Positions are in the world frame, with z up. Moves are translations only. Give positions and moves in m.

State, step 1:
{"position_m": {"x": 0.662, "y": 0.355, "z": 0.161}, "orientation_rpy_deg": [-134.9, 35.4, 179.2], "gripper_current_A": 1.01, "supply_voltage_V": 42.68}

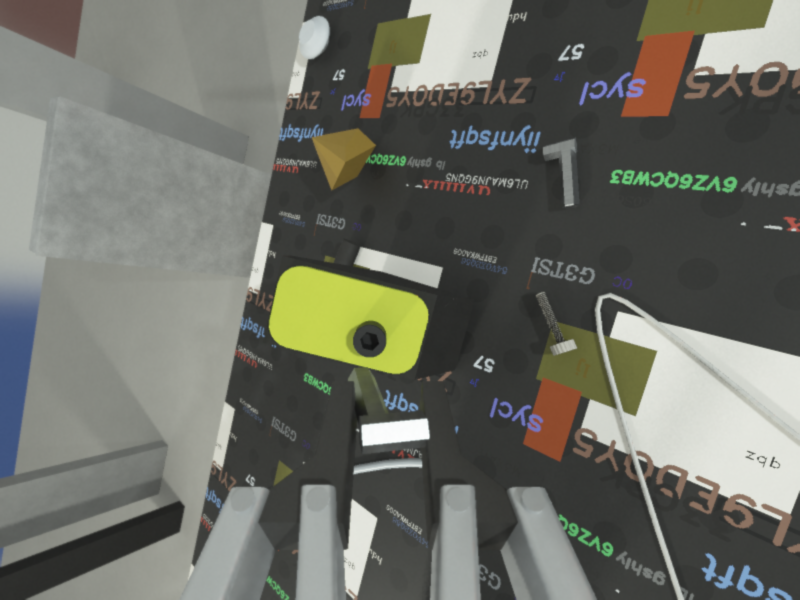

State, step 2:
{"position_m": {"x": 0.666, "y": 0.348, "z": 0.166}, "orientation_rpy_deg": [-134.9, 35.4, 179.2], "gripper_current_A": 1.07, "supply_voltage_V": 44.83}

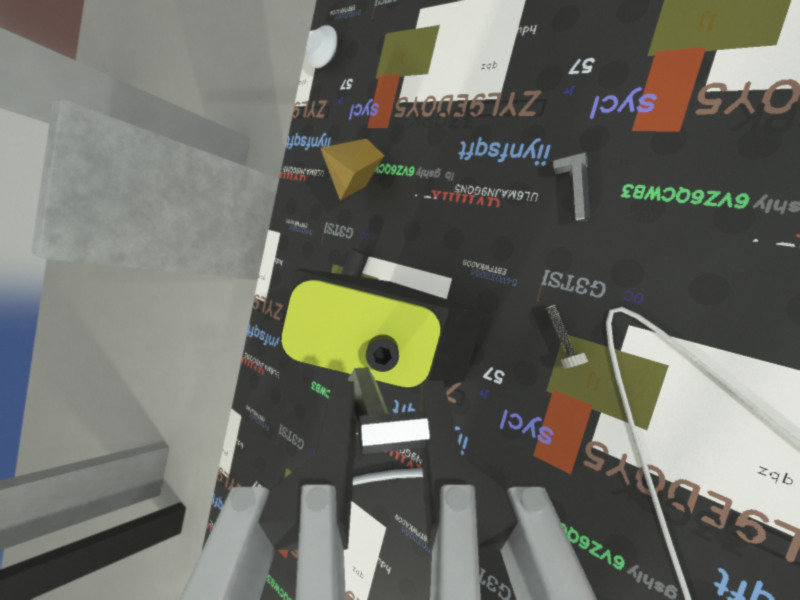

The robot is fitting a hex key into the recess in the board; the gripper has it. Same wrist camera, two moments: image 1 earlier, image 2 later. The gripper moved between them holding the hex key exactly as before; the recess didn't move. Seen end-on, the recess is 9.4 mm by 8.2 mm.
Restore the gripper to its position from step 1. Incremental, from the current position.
{"x": -0.004, "y": 0.007, "z": -0.005}
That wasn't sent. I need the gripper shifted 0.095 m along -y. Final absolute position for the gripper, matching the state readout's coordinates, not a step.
{"x": 0.666, "y": 0.253, "z": 0.166}
